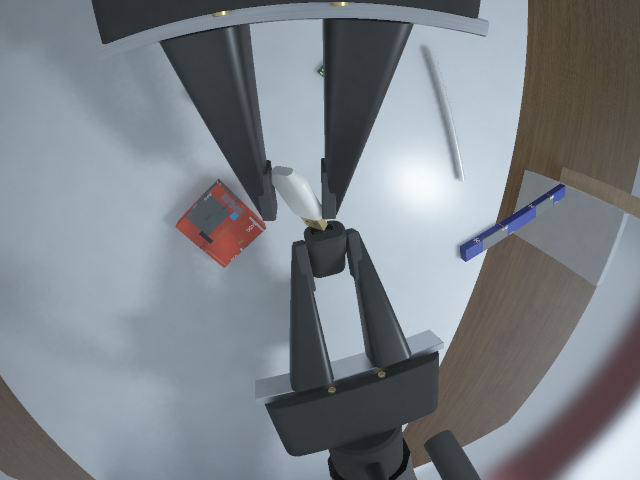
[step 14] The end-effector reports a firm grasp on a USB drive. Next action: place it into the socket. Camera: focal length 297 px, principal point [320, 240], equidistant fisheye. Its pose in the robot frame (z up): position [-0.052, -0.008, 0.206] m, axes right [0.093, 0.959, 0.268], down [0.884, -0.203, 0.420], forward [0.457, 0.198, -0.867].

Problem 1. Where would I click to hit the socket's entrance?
[321, 229]
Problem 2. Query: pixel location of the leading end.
[316, 224]
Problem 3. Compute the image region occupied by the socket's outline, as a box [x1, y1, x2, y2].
[309, 223, 334, 235]
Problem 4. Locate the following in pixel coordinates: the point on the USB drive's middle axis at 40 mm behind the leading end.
[285, 176]
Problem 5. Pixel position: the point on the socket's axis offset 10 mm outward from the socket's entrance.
[321, 216]
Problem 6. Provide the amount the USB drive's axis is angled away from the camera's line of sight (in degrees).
39°
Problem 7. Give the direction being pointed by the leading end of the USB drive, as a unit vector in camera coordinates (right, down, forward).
[0.33, 0.49, 0.81]
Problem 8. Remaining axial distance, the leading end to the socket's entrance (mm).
3 mm
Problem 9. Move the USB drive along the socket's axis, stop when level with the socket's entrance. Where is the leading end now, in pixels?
[317, 228]
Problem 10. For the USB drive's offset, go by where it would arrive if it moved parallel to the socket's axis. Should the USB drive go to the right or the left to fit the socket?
It should go to the right.
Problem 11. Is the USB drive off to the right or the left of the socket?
It's off to the left.
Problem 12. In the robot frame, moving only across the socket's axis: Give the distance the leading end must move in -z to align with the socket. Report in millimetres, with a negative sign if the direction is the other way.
-1
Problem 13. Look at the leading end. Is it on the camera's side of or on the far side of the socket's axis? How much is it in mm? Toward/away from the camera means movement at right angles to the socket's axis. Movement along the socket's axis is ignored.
Far side, 1 mm
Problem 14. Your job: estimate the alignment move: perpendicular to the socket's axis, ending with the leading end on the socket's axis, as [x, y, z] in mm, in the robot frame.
[0.4, 2.4, 1.3]
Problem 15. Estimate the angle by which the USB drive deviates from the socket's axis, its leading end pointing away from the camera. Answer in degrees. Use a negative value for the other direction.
8
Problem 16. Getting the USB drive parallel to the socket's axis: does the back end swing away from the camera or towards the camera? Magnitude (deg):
Away, 8°
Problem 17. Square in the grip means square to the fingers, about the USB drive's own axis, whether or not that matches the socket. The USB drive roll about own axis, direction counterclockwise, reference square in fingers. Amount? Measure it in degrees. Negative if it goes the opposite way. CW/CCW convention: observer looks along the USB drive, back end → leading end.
-31
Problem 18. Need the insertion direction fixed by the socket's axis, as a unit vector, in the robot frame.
[0.92, 0.06, -0.38]
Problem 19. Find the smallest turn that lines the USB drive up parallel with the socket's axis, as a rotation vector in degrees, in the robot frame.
[-7, -3, -17]
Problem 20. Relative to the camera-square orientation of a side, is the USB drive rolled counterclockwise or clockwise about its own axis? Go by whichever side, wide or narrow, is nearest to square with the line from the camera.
Counterclockwise
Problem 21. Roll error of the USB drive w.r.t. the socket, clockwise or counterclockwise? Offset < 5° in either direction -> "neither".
Clockwise
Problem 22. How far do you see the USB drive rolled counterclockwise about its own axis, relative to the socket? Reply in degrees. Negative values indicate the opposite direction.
-47
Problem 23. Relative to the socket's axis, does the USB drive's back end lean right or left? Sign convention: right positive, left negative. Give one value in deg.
-17
